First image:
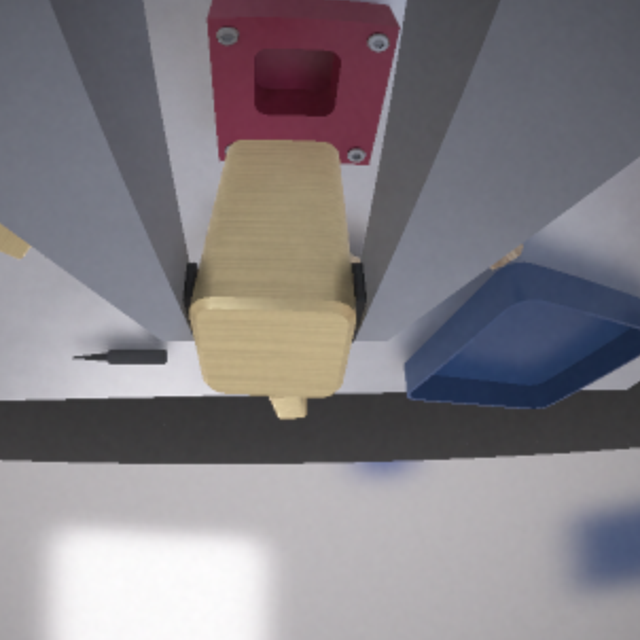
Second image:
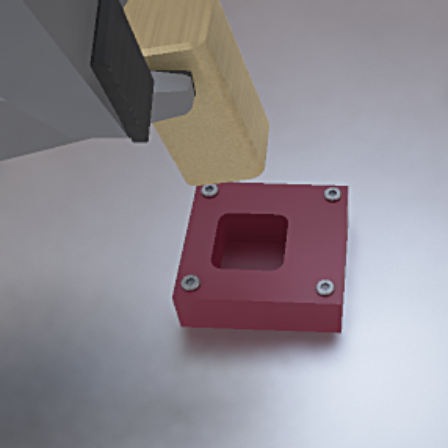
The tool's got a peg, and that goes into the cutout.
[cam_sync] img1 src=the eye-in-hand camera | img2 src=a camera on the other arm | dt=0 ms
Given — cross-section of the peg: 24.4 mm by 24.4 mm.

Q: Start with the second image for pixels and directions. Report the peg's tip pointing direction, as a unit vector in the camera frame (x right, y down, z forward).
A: [0.20, 0.57, 0.80]

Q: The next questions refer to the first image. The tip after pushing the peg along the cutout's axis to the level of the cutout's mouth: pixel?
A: [280, 80]

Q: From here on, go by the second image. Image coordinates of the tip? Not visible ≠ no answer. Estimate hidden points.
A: [229, 153]

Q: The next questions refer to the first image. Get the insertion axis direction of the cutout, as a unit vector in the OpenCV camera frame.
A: [0.00, -0.94, 0.34]

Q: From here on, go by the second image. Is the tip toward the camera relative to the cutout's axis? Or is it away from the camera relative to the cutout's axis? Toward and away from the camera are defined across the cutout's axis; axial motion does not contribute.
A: Toward

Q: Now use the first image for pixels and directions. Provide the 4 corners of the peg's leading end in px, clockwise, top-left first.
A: [232, 141], [334, 144], [326, 223], [237, 220]

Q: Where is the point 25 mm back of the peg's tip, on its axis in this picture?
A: [278, 251]

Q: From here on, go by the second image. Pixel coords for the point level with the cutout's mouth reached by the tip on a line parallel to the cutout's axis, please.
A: [245, 251]

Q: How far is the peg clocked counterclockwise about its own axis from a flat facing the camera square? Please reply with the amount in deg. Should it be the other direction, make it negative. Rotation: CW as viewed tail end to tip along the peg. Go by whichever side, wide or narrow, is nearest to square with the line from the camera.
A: -25

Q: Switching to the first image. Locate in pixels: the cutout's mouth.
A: [296, 83]

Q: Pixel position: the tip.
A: [282, 183]

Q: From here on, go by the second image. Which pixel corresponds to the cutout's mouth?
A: [250, 240]

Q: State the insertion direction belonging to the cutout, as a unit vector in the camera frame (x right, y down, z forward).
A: [0.00, 0.61, 0.79]

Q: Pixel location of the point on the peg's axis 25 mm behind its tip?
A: [199, 92]

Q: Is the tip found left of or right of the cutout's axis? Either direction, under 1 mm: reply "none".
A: Left

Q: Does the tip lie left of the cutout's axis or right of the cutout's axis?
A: Left

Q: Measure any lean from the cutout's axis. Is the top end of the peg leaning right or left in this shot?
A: Left.

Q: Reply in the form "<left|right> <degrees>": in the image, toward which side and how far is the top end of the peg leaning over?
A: left 12

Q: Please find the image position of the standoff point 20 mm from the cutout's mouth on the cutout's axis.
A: [244, 203]

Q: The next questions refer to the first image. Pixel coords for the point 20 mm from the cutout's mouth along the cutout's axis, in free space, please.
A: [298, 120]
